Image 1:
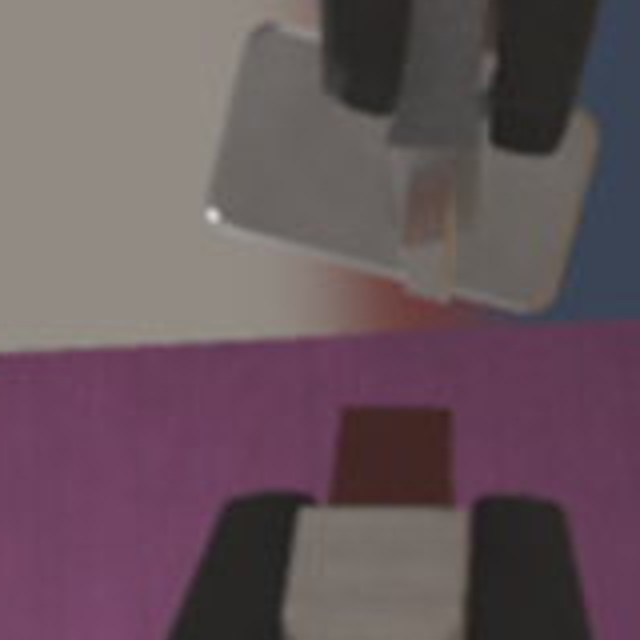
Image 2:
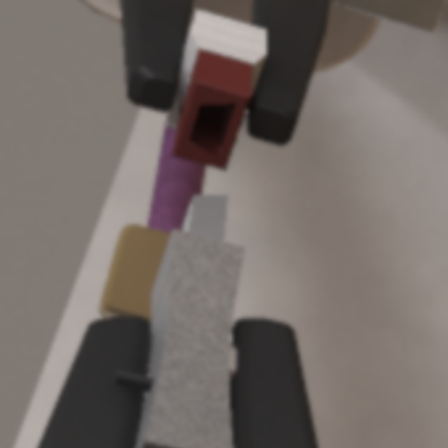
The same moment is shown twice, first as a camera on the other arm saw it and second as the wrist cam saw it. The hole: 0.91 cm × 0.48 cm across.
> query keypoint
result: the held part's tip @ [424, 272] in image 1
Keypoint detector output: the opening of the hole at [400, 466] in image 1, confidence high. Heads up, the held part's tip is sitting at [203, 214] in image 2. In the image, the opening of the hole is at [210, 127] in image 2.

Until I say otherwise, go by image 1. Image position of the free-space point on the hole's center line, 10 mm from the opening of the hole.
[409, 381]
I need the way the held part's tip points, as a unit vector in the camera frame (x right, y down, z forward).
[-0.05, 0.76, -0.64]
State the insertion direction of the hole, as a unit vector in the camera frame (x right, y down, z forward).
[-0.02, 0.66, -0.75]
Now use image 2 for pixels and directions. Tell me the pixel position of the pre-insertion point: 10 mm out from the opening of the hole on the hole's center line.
[206, 159]
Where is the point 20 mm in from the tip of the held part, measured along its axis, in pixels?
[192, 327]
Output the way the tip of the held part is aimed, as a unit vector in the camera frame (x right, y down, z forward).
[0.04, -0.65, 0.76]
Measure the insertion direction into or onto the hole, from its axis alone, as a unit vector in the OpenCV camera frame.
[0.03, -0.53, 0.85]
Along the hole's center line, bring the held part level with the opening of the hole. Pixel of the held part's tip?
[213, 126]
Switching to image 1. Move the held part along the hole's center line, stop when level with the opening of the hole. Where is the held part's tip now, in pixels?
[405, 468]
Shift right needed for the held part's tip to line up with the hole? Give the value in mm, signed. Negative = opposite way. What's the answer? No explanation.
-0.4
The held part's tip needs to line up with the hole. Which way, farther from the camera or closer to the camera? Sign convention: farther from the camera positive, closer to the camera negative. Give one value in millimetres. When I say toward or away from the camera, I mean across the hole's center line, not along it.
-0.2
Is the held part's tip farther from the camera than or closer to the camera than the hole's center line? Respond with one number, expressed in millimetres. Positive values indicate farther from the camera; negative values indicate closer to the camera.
0.2
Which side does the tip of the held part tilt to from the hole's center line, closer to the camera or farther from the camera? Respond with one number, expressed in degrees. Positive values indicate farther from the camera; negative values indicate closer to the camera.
9
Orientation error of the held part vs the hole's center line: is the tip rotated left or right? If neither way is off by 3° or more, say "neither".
neither
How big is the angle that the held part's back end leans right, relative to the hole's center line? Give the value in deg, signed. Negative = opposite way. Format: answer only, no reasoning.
1
